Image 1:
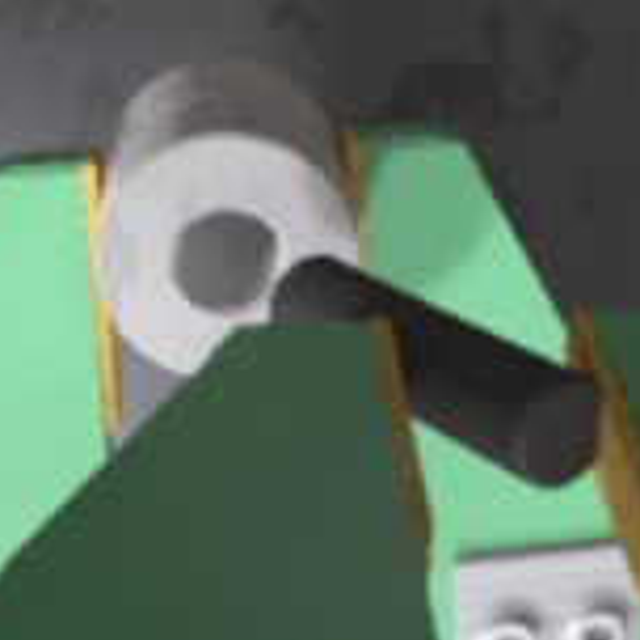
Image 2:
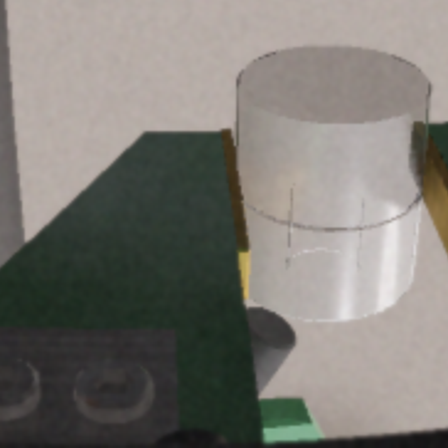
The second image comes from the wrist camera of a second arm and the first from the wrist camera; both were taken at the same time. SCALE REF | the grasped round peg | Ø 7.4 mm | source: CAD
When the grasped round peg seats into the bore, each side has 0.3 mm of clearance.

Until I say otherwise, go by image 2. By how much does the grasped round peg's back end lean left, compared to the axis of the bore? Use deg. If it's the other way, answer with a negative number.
+27

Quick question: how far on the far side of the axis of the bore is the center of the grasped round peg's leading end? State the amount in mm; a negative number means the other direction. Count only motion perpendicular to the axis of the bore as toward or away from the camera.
-2.1

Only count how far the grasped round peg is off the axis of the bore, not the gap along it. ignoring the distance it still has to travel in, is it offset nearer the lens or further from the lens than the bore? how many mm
nearer the lens, 2.1 mm
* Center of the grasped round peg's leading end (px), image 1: (310, 301)
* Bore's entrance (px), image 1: (229, 261)
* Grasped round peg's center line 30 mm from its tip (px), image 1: (565, 433)
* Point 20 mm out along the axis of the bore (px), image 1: (236, 365)
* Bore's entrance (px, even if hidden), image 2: (322, 271)
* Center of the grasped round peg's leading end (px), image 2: (270, 325)
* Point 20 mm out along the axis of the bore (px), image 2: (311, 403)
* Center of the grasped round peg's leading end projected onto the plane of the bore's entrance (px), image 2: (273, 279)
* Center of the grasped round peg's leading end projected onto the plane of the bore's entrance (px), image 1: (304, 270)
